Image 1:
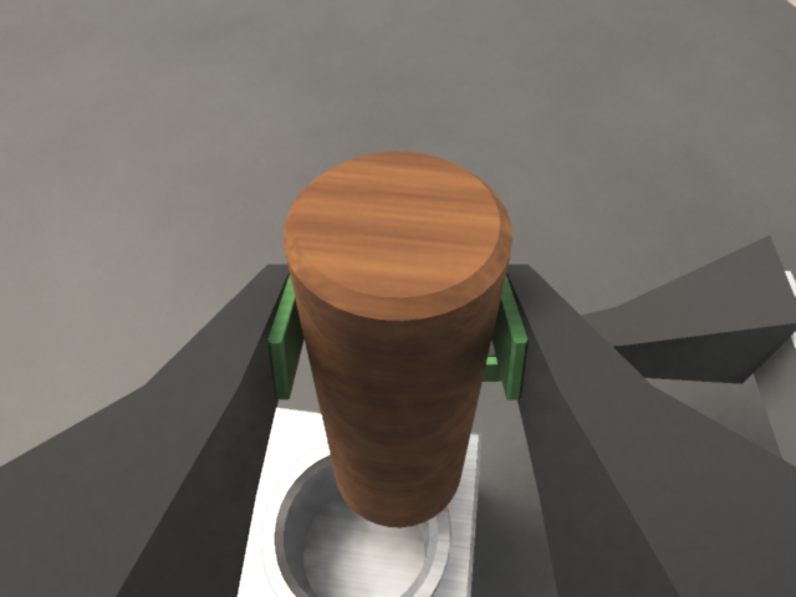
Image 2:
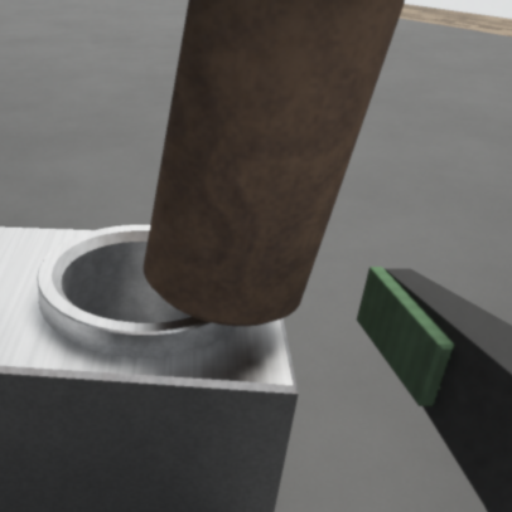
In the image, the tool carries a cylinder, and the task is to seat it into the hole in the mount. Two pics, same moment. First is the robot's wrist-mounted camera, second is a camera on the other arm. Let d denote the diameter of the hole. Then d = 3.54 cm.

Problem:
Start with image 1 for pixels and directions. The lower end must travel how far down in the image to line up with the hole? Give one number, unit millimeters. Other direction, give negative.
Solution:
14.9
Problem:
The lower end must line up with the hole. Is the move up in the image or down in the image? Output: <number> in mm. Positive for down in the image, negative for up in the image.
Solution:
14.9
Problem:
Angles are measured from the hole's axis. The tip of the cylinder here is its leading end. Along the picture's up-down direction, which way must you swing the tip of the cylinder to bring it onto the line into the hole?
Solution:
Upward
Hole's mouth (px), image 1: (356, 530)
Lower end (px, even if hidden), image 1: (398, 465)
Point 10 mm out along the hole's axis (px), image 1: (353, 522)
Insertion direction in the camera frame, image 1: [0.01, 0.50, 0.87]
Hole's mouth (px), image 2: (141, 271)
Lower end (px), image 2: (219, 286)
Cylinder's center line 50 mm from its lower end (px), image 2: (287, 19)
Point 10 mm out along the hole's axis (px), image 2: (142, 229)
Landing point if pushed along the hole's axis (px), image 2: (218, 294)
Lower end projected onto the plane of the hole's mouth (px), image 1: (398, 467)
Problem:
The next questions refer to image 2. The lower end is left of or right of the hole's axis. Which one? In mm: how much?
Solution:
Right, 16.2 mm
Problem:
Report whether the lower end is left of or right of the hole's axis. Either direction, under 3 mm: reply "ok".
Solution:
Right
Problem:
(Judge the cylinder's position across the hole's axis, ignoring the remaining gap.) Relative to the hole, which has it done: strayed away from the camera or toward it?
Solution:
toward
